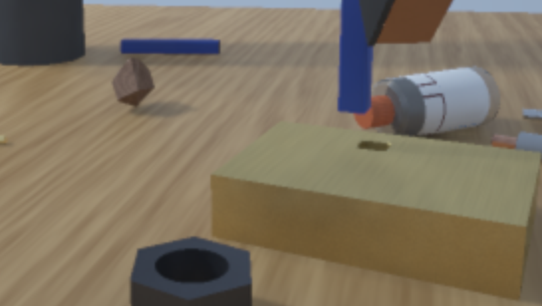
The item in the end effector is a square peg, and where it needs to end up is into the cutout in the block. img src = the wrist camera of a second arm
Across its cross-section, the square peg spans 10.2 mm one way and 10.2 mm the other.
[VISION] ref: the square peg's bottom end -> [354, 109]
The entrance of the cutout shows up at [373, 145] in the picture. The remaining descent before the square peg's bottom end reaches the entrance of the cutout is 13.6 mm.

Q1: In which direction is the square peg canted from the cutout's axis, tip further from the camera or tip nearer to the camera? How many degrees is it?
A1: 1° further

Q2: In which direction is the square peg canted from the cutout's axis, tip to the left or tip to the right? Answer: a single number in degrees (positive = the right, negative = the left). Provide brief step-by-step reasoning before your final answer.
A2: Tip at [354, 109]
30 mm back along its center line: [357, 28]
If it were straight, that would be at [357, 28]
The difference has a component of 0.0 px to the right
At about 2.91 px/mm, that's 0.0 / 2.91 = 0.0 mm
Its top leans asin(0.0 / 30) = 0° that way
Final answer: 0

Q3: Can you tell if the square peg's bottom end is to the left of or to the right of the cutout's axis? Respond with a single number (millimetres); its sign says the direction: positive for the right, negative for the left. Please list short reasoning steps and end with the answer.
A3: Tip at [354, 109], cutout at [373, 145]
Gap along the axis ≈ 13.6 mm
Pushed straight in, it lands at [352, 144]
Its miss has a component of 20.8 px to the left
Scale that way ≈ 2.81 px/mm
Offset = 20.8 / 2.81 = 7.4 mm
Final answer: -7.4

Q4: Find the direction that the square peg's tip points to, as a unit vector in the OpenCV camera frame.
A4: [0.04, 0.97, 0.26]

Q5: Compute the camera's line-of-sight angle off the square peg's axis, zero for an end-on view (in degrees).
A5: 73
